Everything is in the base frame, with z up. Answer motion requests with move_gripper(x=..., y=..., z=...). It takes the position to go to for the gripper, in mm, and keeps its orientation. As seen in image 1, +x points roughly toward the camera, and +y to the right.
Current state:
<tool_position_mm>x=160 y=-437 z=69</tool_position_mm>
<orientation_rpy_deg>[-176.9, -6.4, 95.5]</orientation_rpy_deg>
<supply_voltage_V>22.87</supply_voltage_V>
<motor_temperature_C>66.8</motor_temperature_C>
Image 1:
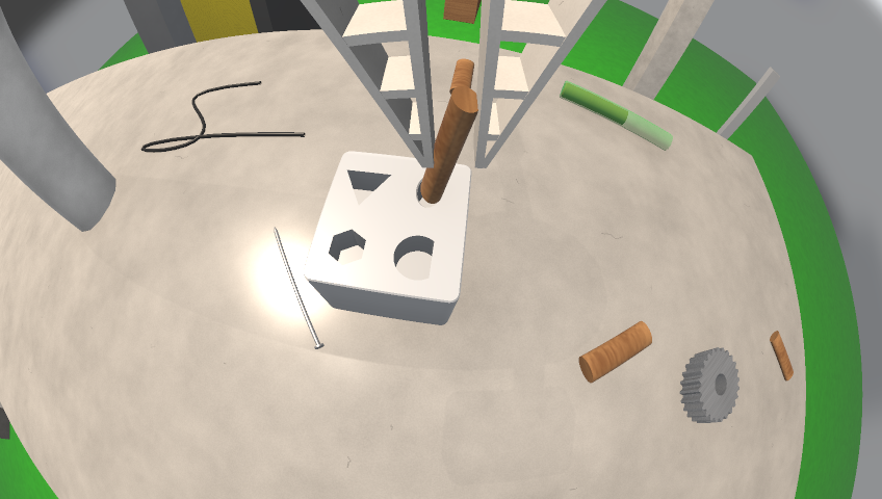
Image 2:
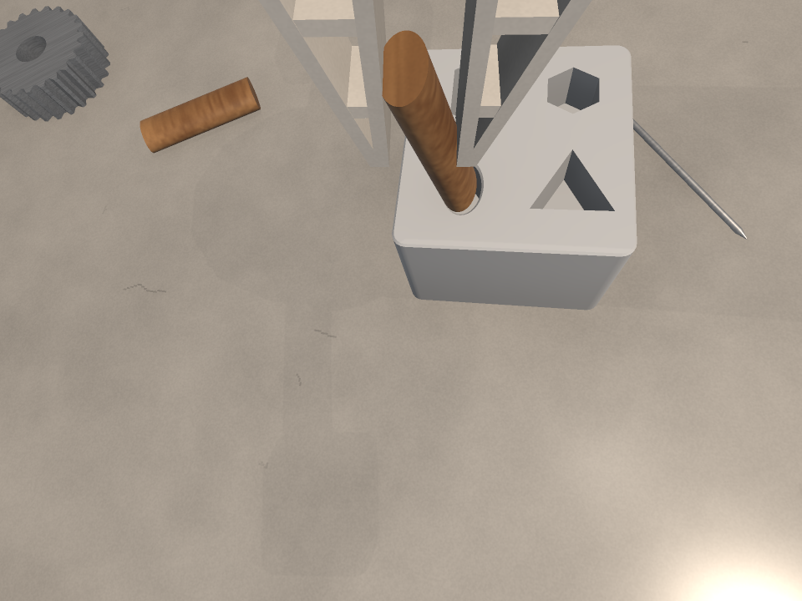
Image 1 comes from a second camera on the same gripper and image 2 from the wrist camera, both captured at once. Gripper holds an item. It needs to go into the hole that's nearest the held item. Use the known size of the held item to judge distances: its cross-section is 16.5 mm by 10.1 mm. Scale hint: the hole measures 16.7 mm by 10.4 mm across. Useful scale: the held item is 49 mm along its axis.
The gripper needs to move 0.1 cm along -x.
move_gripper(x=159, y=-437, z=69)
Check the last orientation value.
[-176.9, -6.4, 95.5]
